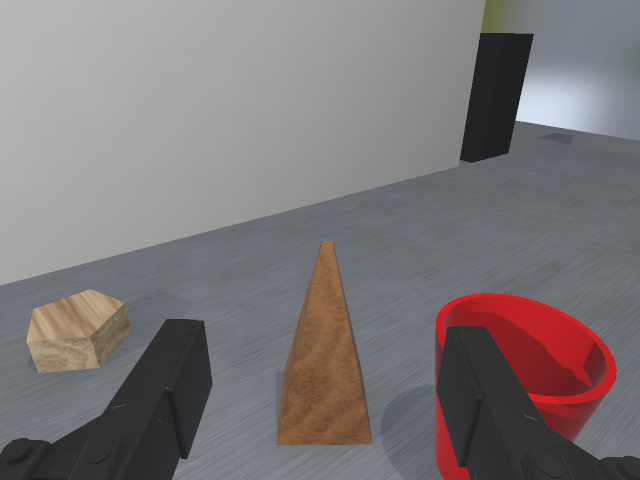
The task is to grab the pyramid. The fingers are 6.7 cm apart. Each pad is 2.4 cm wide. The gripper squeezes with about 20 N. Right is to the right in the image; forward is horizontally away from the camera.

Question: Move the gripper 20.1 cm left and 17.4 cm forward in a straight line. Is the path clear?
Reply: Yes.
